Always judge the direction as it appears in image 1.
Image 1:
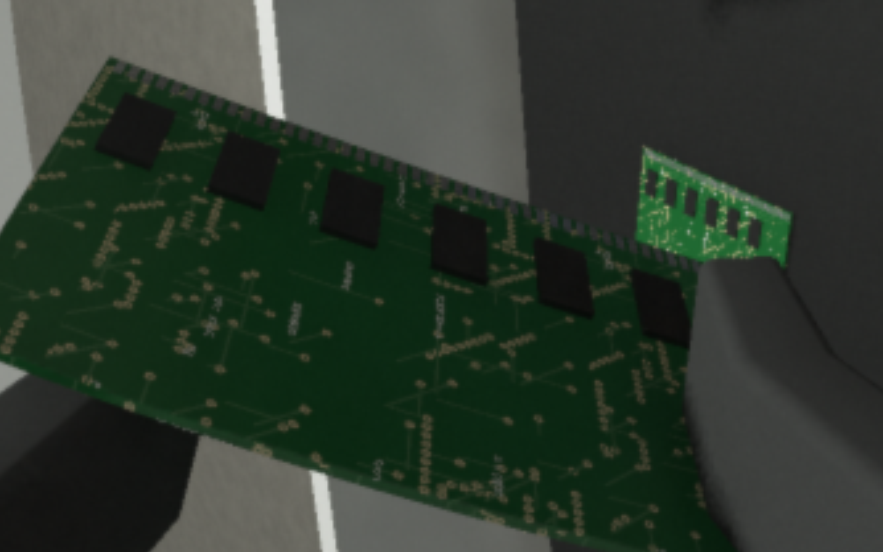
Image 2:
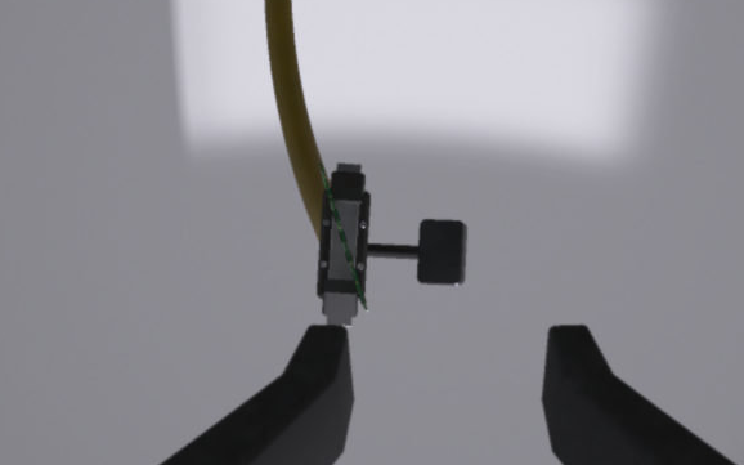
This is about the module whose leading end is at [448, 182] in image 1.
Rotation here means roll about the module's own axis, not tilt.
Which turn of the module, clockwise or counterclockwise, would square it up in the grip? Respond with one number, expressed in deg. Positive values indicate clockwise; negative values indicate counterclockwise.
-21

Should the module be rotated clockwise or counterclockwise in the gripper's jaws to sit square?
counterclockwise

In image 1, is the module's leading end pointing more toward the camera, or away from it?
away
